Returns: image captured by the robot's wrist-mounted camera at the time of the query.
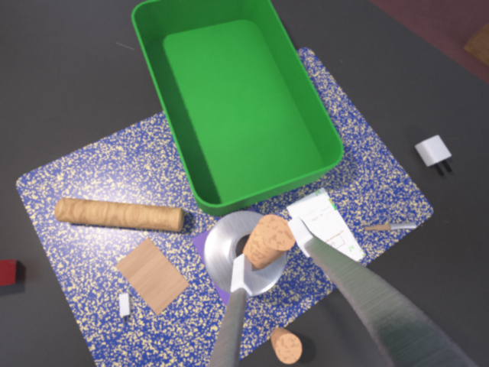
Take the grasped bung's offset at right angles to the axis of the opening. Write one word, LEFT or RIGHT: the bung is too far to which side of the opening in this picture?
RIGHT

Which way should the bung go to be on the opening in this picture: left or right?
left

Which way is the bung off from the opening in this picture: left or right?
right

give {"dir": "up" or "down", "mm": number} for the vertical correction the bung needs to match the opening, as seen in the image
{"dir": "up", "mm": 3.6}

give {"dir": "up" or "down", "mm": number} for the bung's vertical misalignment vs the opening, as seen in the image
{"dir": "down", "mm": 3.6}

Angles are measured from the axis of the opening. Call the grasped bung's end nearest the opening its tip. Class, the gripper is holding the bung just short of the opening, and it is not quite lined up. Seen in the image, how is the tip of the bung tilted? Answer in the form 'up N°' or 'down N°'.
down 25°

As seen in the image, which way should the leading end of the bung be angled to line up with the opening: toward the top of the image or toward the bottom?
top

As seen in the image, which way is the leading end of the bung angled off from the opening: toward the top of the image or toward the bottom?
bottom

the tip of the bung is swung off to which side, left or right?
left

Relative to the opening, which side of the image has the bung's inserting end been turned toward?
Left
